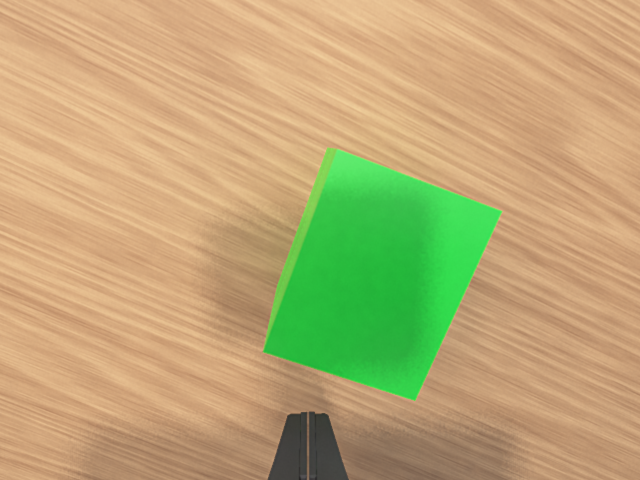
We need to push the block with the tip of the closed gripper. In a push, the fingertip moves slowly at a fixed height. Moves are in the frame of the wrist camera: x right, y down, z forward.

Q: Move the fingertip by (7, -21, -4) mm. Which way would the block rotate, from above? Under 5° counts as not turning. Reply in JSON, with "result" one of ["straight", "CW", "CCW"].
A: {"result": "straight"}

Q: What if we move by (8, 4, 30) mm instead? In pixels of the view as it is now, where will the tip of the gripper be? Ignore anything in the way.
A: (338, 393)

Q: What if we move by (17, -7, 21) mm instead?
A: (371, 363)

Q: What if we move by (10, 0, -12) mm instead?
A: (356, 449)
